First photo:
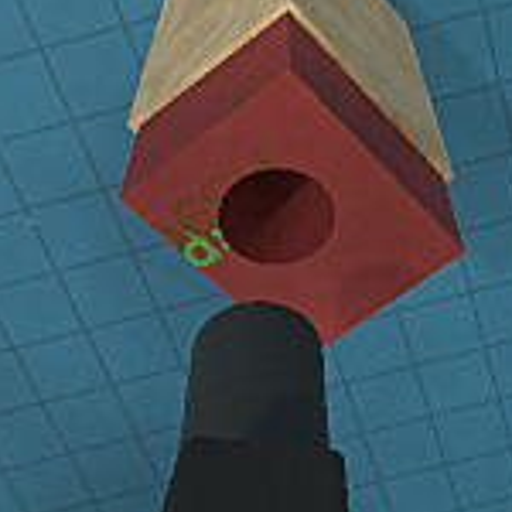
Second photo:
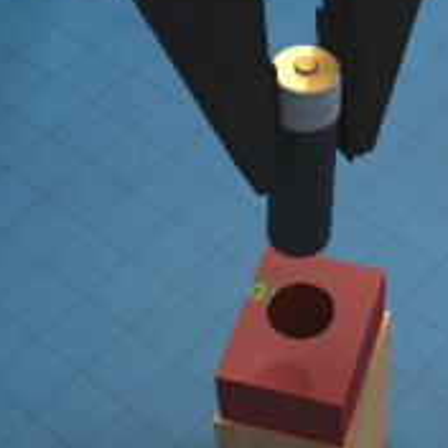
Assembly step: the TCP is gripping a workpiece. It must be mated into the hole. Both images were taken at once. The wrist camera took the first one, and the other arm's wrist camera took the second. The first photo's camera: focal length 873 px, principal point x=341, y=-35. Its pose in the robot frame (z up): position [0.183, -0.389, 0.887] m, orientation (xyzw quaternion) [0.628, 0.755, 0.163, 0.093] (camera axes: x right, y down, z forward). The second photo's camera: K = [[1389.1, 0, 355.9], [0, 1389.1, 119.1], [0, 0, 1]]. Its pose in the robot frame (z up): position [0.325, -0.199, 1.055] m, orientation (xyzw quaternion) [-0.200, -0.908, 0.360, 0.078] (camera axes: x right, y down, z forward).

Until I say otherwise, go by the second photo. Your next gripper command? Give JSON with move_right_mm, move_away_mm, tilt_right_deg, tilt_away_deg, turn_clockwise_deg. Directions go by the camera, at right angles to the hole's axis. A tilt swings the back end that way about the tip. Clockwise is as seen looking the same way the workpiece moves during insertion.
{"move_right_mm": -0.4, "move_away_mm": -2.5, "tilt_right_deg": -4, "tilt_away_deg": -2, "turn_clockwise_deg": 0}
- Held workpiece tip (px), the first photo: x=257, y=353
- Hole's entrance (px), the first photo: x=276, y=217
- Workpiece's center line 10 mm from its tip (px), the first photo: x=255, y=426
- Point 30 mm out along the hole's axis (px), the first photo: x=275, y=398
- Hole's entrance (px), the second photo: x=300, y=310
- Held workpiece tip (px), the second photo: x=298, y=234
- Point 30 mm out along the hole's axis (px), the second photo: x=296, y=230
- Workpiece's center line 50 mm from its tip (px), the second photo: x=305, y=68
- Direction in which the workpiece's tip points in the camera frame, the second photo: [-0.06, 0.71, 0.70]
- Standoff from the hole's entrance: 25 mm
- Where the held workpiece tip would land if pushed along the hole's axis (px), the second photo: x=302, y=301
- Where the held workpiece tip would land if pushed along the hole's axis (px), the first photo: x=262, y=208

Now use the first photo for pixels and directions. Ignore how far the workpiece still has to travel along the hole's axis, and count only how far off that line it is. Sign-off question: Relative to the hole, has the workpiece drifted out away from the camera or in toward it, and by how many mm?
In toward the camera, 2 mm
